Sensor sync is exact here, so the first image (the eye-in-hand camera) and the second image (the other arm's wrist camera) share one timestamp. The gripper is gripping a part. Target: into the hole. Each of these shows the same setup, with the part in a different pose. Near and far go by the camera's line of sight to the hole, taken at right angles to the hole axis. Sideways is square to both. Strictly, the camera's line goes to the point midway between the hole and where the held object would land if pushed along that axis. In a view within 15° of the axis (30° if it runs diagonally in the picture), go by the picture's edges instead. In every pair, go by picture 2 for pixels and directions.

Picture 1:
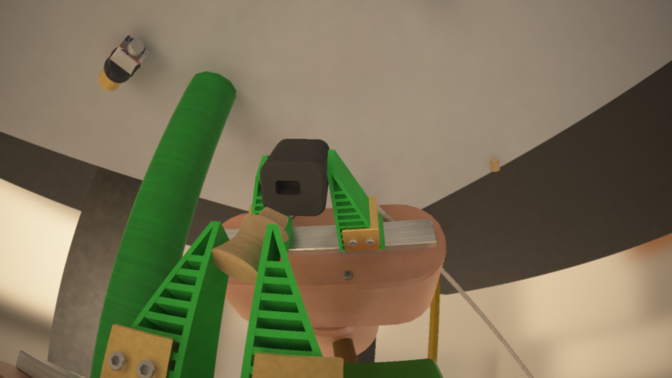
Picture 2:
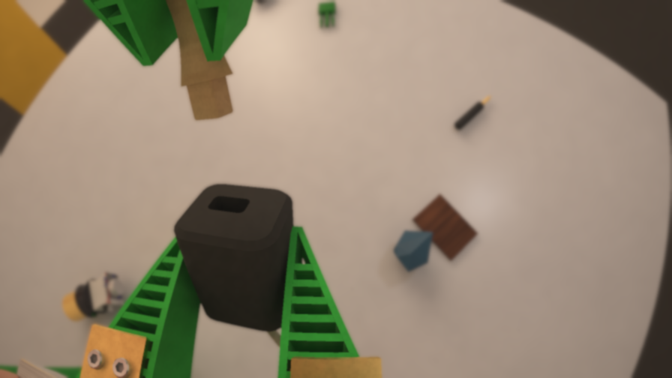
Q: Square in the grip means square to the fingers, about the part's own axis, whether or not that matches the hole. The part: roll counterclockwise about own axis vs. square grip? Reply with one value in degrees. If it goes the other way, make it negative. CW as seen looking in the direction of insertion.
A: -20

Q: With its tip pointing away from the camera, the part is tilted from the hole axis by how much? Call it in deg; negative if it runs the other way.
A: -8

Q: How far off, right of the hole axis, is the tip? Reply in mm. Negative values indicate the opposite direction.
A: -0.5

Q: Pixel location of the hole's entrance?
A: (228, 204)

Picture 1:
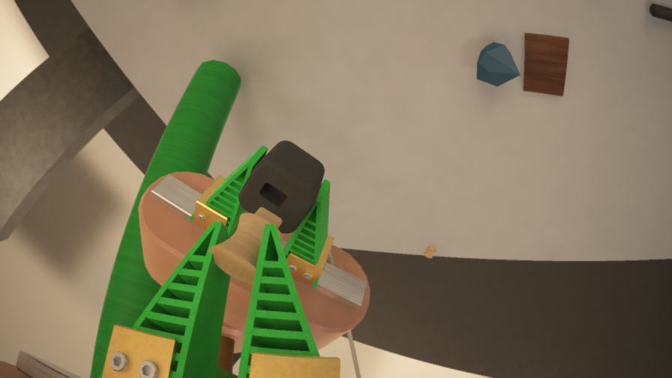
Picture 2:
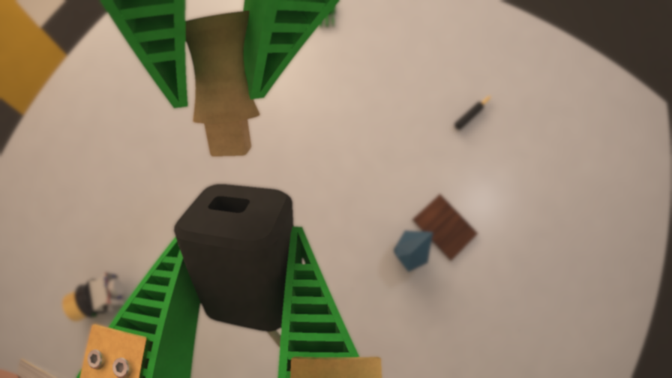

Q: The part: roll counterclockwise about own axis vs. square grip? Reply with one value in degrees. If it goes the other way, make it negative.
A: -31

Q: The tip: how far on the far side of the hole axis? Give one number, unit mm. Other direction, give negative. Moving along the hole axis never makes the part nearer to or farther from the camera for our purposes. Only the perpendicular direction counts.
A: -1.7

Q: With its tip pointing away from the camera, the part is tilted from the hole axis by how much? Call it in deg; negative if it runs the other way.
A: -3

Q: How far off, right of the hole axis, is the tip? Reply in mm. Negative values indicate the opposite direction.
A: 2.3

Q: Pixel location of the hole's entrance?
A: (228, 204)

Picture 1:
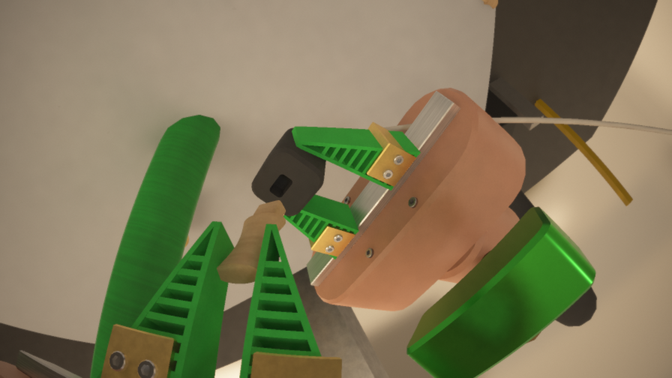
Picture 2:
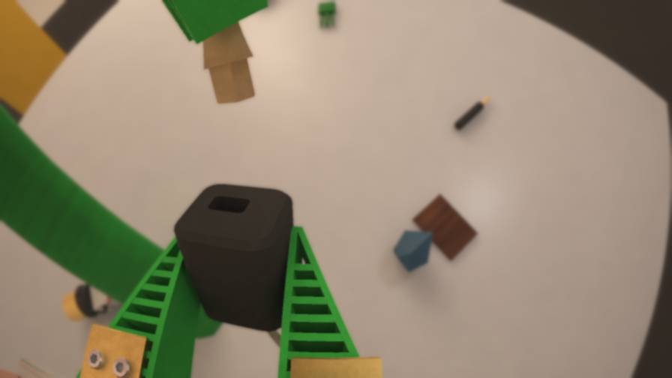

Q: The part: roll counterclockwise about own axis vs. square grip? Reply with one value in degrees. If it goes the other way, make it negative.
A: 22

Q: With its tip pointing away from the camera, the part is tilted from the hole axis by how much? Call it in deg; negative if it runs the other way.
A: -8

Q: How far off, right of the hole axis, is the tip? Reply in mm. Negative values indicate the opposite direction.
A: 4.4

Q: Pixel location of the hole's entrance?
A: (228, 204)
